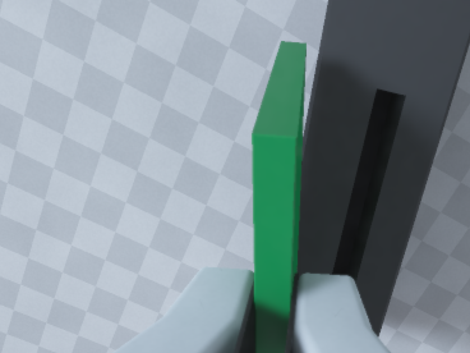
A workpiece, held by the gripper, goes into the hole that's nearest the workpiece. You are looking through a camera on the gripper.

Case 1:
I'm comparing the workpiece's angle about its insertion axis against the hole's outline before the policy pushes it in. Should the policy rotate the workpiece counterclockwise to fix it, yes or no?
No.
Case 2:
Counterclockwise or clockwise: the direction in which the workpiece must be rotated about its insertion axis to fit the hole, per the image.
clockwise
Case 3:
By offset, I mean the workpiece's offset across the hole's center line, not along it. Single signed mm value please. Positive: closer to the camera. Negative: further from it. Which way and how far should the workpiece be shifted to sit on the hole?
-12
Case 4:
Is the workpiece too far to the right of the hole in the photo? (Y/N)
N
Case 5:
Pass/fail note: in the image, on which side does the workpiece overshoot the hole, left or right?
Left
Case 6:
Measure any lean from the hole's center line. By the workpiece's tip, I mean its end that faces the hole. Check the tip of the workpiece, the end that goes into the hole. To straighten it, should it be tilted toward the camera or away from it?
Away from it
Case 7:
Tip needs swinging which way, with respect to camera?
Away from the camera.
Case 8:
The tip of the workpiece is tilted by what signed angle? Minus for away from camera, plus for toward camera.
+7.5°
